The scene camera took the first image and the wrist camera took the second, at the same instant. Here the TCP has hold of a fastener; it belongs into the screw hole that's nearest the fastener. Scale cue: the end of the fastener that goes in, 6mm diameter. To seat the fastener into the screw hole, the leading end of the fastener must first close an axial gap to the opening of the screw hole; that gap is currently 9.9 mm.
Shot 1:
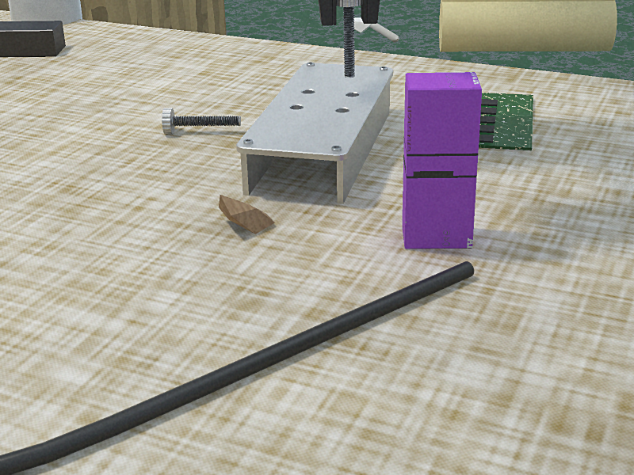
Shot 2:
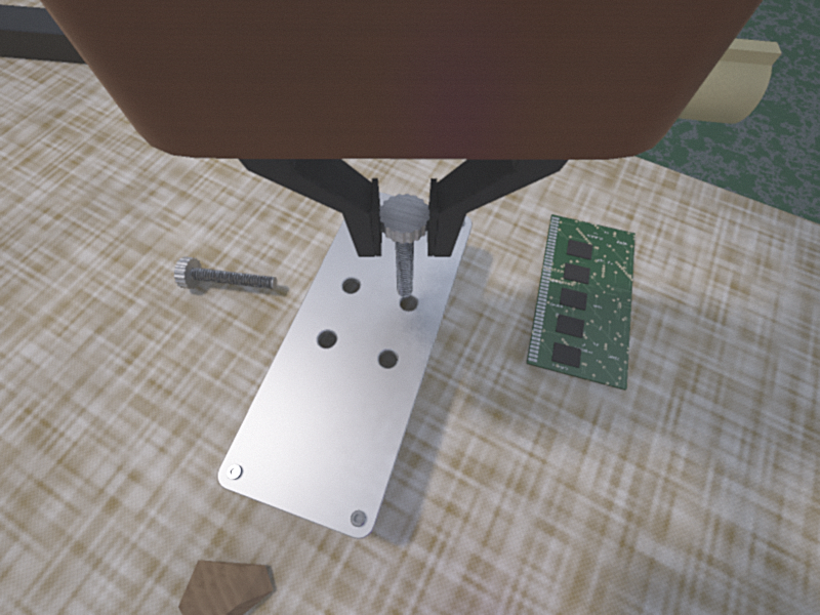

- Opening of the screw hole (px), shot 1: (352, 94)
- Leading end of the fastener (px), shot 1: (349, 76)
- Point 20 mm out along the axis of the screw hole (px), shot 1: (352, 57)
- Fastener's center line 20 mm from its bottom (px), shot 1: (349, 38)
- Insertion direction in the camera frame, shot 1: [0.02, 0.89, 0.46]
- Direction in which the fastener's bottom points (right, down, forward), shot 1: [0.03, 0.91, 0.42]
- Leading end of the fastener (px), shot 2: (404, 290)
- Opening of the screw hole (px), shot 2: (408, 302)
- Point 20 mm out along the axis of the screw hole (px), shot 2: (409, 276)
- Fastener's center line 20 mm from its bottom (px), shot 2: (404, 259)
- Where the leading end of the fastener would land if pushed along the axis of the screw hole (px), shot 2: (404, 302)
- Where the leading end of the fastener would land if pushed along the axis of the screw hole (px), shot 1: (349, 94)
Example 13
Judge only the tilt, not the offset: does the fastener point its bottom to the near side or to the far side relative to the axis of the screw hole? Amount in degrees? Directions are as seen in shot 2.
Near side, 3 degrees
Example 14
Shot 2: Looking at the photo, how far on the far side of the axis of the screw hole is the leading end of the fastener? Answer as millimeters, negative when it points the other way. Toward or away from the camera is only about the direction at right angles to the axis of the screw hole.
-0.1
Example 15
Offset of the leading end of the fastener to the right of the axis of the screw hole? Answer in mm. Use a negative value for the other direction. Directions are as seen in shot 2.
-1.5
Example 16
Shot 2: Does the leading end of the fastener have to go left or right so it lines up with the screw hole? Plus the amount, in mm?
Right, 1.5 mm
